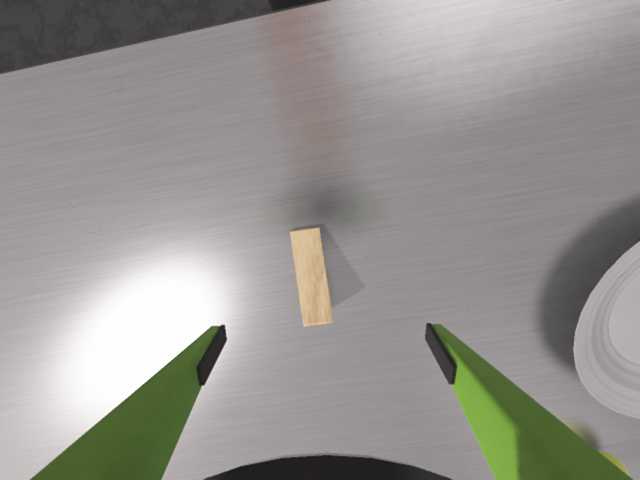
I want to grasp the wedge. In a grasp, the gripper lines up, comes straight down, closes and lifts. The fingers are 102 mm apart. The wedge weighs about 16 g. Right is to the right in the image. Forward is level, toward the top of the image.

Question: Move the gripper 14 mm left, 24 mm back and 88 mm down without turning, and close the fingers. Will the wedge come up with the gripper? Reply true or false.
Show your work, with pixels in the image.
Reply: Open fingertips: [246, 292] and [369, 291]
Their height above the table: 21 mm
Way in: clear.
Between the pads: nothing. They close 3 mm short of it.
Answer: false
